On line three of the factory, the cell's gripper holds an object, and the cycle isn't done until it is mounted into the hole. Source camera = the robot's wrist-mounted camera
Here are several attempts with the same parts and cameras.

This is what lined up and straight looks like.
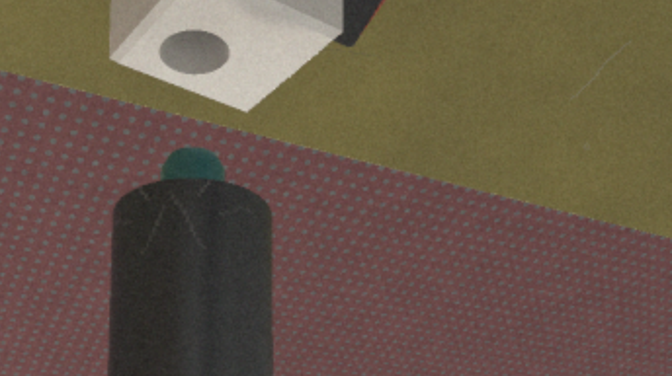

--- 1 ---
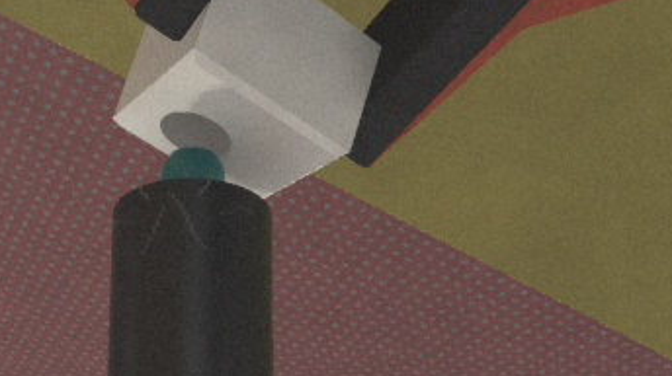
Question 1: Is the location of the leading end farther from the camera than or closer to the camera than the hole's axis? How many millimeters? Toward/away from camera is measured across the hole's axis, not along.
4.1 mm farther
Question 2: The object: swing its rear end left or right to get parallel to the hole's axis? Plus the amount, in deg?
16° left
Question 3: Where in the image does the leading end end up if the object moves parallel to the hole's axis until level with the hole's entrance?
(195, 153)

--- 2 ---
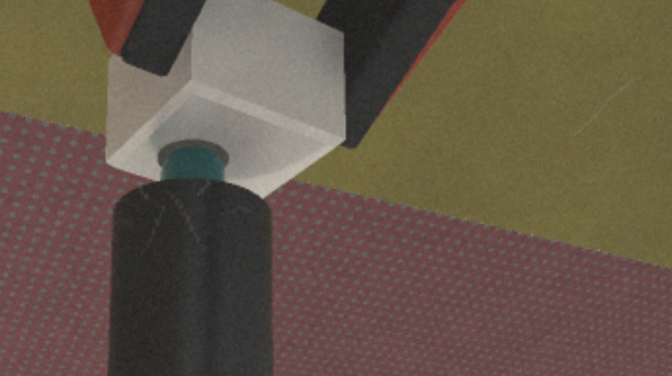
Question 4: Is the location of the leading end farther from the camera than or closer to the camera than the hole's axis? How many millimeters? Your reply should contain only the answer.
0.2 mm farther
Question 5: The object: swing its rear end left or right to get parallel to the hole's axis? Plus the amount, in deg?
0°
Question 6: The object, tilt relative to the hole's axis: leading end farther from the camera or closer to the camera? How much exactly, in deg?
0°
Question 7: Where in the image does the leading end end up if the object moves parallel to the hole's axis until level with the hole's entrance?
(193, 159)

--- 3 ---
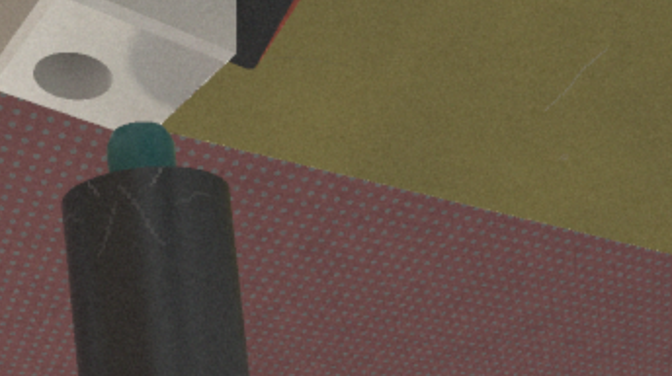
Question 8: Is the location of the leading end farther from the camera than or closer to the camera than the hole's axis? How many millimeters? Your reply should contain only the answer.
2.7 mm farther
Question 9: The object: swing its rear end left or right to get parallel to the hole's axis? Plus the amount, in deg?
7° left
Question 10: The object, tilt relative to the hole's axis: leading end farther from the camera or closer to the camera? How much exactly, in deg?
8° closer
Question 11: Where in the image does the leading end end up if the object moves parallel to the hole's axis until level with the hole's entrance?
(139, 95)

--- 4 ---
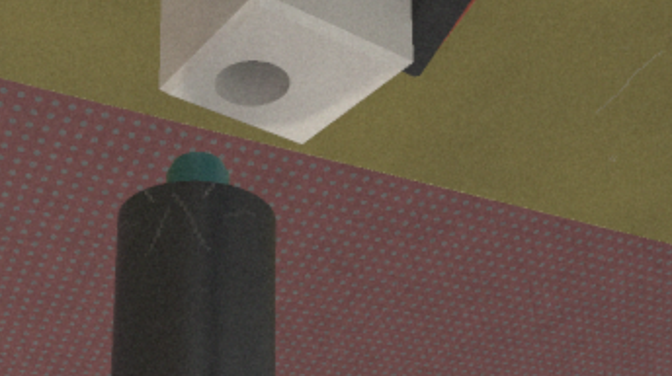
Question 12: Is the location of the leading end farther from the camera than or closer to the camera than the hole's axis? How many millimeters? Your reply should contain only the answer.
8.4 mm farther
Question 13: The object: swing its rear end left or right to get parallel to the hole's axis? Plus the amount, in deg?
1° right
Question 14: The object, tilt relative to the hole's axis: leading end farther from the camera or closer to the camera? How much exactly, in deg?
1° farther
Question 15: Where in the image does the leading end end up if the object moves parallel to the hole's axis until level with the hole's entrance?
(198, 123)
